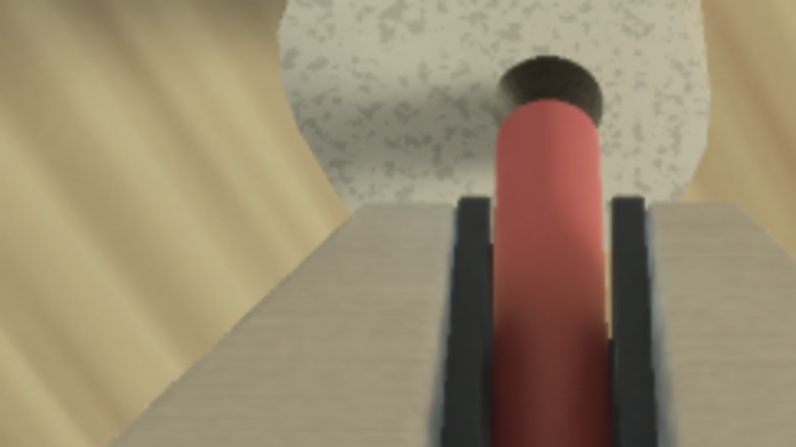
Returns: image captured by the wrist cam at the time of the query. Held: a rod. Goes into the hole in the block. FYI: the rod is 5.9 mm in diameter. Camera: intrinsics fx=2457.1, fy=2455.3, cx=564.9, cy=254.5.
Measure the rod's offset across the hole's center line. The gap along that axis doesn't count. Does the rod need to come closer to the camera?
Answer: Yes.
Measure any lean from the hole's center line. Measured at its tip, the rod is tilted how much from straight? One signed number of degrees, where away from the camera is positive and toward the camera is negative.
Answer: -3°
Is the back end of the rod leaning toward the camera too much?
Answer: No
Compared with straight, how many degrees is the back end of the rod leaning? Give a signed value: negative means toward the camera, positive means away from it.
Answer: +3°
